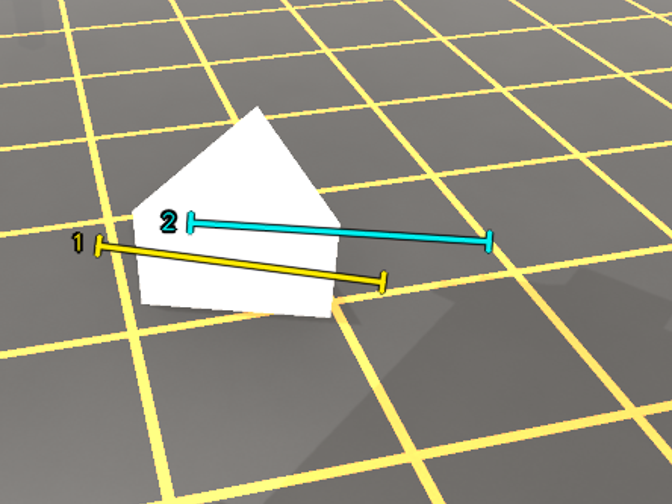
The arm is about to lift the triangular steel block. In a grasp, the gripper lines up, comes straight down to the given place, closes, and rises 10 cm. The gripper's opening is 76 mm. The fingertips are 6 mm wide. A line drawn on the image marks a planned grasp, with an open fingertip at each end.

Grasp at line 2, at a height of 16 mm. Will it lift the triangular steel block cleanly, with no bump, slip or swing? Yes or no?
No
